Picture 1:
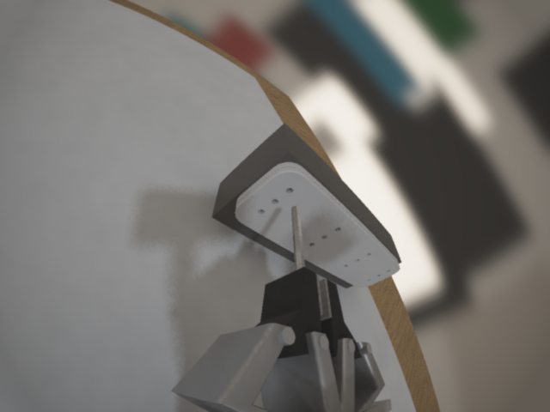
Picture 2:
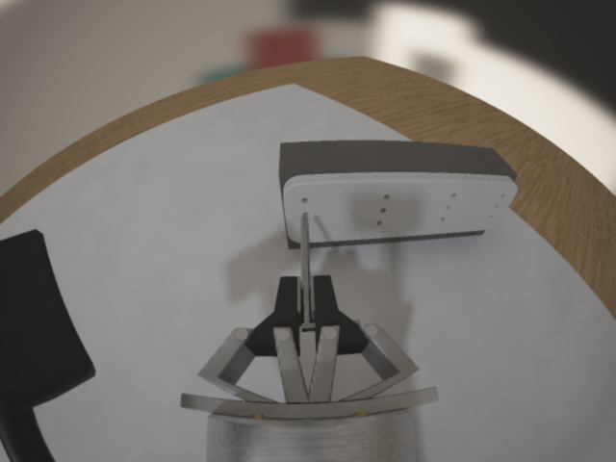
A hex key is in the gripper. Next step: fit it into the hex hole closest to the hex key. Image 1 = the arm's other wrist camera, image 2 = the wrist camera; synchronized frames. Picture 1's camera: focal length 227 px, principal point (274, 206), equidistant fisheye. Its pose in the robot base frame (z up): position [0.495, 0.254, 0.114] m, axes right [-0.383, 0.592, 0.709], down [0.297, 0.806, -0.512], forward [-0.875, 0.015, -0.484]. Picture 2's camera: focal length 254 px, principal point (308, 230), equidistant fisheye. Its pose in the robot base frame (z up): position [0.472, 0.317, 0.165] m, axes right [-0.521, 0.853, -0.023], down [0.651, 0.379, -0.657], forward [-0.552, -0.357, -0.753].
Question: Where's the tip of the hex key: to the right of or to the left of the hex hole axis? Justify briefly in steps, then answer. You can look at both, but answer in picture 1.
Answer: Tip at (295, 208), hex hole at (289, 190)
Gap along the axis ≈ 17.3 mm
Pushed straight in, it lands at (292, 186)
Its miss has a component of 3.3 px to the right
Scale that way ≈ 1.74 px/mm
Offset = 3.3 / 1.74 = 1.9 mm
Final answer: Right

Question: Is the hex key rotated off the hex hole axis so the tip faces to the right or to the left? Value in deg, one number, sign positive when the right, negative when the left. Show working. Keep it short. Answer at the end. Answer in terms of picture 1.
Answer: Tip at (295, 208)
30 mm back along its center line: (299, 257)
If it were straight, that would be at (300, 257)
The difference has a component of 1.4 px to the left
At about 2.34 px/mm, that's 1.4 / 2.34 = 0.6 mm
Its rear end leans asin(0.6 / 30) = 1° that way, so its tip points to the right
Final answer: 1

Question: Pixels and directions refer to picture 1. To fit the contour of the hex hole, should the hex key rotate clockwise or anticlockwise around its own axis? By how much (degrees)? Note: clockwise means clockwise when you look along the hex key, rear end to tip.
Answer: Can't tell exactly from this view: somewhere between 15 deg clockwise and 23 deg anticlockwise. I'd look again from closer, or from another side.

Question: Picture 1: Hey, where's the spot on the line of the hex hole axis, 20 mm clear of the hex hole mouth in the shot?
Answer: (292, 216)

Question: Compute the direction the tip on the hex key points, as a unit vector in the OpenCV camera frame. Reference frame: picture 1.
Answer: [0.00, -0.69, 0.73]

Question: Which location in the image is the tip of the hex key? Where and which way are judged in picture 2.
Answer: (304, 217)

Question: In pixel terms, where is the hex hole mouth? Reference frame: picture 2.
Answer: (305, 200)

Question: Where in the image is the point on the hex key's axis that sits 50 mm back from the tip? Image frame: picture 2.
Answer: (306, 299)

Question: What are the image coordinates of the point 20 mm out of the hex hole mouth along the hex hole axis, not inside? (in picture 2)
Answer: (307, 224)

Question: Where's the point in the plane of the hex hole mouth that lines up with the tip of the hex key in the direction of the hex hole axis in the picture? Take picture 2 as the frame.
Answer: (303, 196)

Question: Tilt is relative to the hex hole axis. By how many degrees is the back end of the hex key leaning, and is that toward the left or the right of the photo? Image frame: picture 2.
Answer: 2°, toward the left.
